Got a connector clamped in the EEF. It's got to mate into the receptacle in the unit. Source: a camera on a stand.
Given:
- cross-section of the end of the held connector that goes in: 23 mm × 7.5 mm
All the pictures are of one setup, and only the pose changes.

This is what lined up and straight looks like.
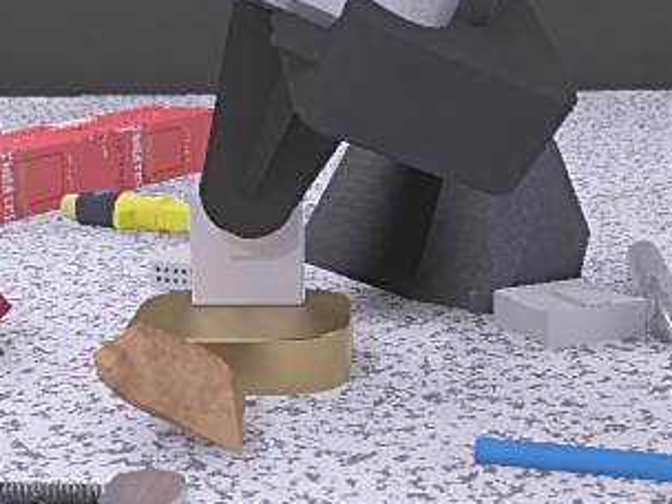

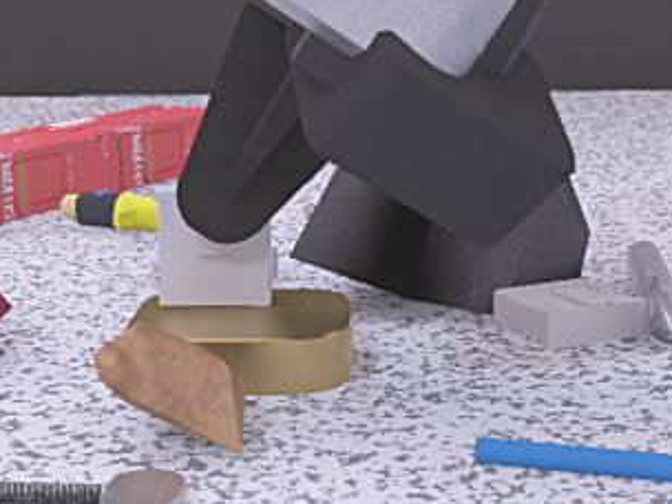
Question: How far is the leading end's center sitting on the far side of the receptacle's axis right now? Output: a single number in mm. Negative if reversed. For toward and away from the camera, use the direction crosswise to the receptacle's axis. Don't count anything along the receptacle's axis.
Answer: -1.5

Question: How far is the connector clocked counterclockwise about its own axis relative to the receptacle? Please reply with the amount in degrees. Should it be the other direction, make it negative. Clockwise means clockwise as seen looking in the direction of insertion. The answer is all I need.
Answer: 3.0
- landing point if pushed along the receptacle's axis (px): [216, 304]

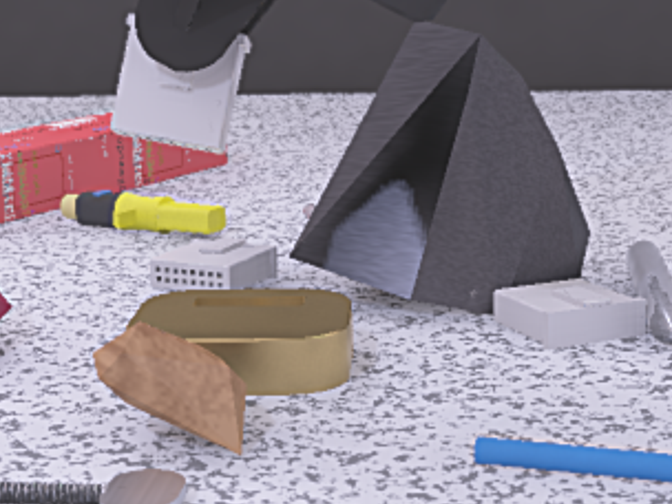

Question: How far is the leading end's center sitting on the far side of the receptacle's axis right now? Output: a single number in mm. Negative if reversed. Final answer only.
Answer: 2.9

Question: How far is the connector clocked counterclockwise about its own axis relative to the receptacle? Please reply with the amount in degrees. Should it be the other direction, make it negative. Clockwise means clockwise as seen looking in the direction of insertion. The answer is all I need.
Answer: -3.8
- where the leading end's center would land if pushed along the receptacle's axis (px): [174, 301]

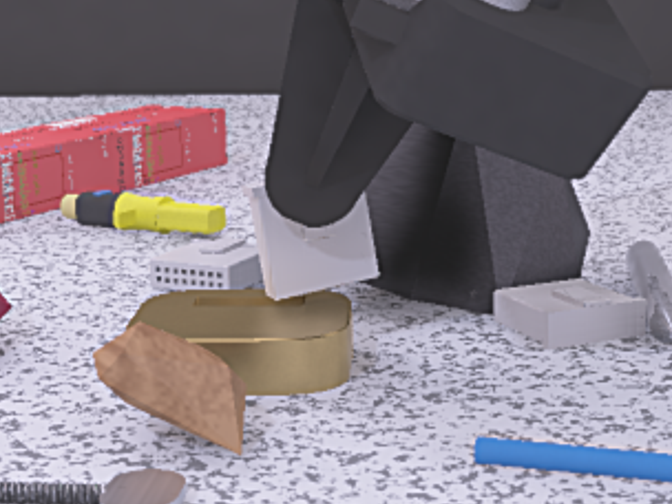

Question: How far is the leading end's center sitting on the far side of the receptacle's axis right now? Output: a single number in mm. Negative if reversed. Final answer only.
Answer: -0.4

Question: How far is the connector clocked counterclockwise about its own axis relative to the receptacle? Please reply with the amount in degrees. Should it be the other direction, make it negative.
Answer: 21.5
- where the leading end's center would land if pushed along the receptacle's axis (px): [323, 299]

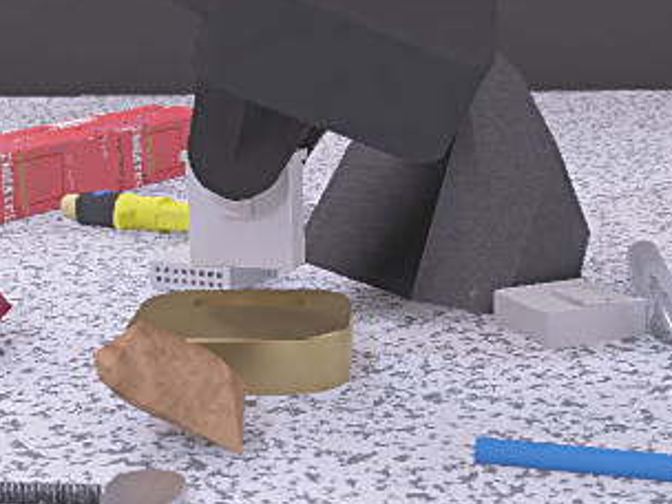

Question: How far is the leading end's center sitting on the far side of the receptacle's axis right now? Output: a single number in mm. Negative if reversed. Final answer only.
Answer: -2.3

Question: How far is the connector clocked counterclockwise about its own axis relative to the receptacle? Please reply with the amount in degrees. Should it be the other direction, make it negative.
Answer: -17.2
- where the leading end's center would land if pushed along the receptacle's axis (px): [249, 304]

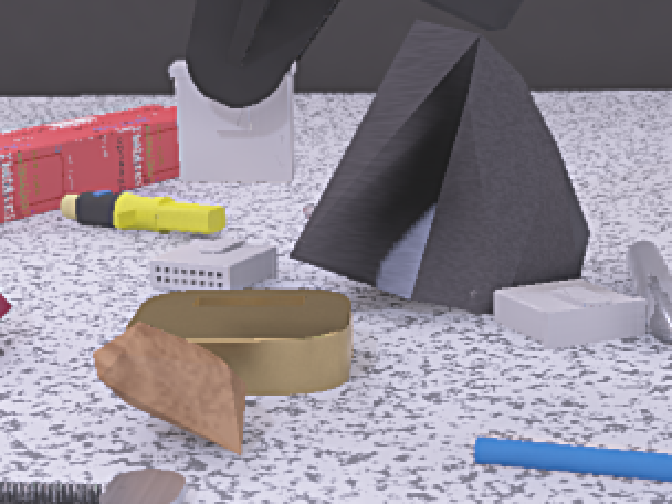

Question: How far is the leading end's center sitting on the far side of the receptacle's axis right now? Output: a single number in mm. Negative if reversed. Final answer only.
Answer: 1.5

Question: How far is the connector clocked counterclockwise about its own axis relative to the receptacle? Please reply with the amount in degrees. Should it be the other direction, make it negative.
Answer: -2.2
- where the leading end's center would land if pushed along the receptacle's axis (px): [243, 299]

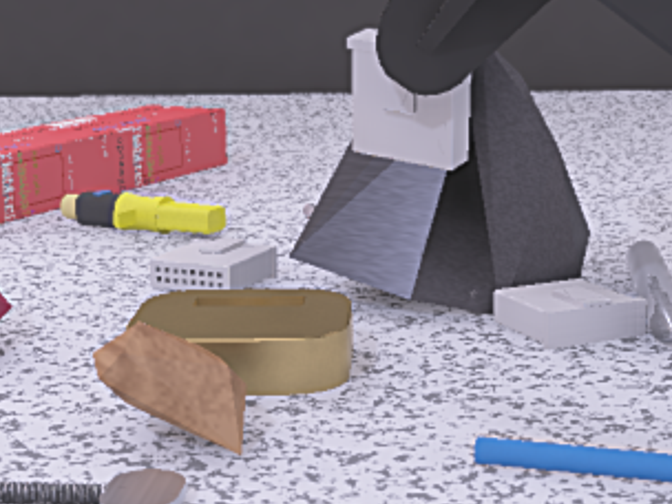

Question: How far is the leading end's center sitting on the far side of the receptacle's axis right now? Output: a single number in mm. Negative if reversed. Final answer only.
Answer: -2.0

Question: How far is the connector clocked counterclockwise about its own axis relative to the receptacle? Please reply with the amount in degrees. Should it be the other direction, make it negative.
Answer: -29.3
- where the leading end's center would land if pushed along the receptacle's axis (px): [410, 300]
